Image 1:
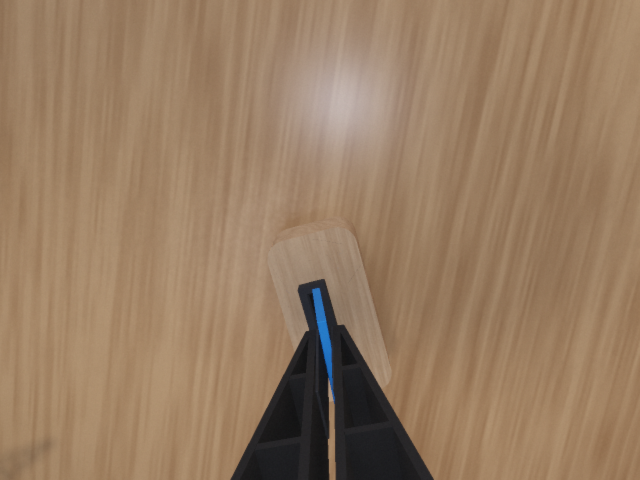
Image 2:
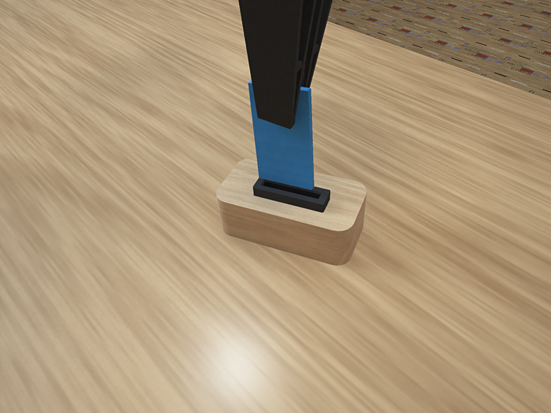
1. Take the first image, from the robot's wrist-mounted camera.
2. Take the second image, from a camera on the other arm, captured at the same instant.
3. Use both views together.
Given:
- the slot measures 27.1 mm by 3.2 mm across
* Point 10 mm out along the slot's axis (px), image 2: (290, 171)
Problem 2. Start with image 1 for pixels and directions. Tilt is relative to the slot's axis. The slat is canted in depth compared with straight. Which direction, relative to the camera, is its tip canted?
Away from the camera
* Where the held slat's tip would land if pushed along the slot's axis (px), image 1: (323, 321)
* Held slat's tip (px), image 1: (323, 323)
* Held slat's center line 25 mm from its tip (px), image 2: (282, 133)
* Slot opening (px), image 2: (291, 188)
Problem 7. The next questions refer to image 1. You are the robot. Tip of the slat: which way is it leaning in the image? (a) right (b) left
b
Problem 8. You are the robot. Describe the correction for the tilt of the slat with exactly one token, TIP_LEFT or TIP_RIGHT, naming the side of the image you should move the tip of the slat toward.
TIP_RIGHT
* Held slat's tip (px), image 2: (286, 182)
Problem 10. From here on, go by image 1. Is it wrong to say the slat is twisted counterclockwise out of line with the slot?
Yes
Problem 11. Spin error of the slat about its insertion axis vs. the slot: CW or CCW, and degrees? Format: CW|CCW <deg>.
CW 4
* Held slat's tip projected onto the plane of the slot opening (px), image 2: (286, 186)
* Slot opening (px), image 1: (322, 328)
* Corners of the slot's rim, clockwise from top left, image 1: (308, 295), (317, 293), (336, 360), (328, 362)
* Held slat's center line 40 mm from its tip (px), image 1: (329, 358)
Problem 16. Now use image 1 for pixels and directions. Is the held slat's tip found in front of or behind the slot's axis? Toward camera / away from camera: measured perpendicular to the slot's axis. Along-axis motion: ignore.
In front
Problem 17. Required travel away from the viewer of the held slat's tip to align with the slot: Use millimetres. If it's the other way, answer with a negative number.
2.8
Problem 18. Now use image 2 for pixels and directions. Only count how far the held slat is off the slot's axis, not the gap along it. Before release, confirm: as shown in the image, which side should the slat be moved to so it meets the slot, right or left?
Right
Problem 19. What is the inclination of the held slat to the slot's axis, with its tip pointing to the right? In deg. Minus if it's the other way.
1
